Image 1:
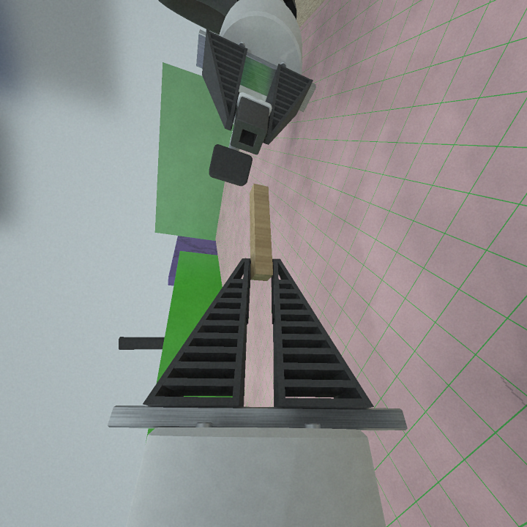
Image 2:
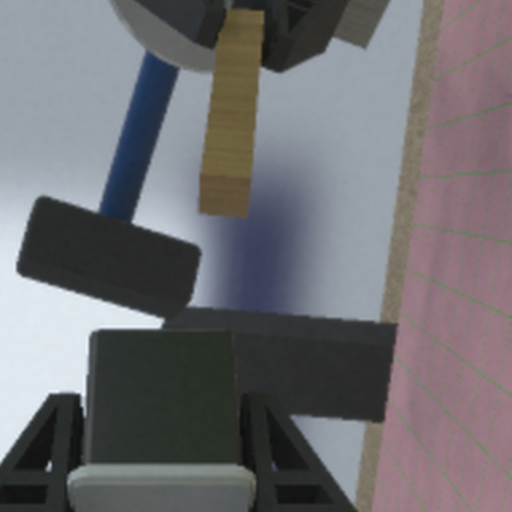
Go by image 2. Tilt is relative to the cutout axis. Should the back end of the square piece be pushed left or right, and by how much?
Left, 6.3°
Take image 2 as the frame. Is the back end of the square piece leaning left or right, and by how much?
Right, 6.3°
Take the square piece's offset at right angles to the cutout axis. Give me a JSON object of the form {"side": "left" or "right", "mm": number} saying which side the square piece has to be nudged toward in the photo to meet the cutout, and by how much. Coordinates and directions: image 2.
{"side": "left", "mm": 11.3}
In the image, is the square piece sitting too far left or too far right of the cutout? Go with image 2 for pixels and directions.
Right
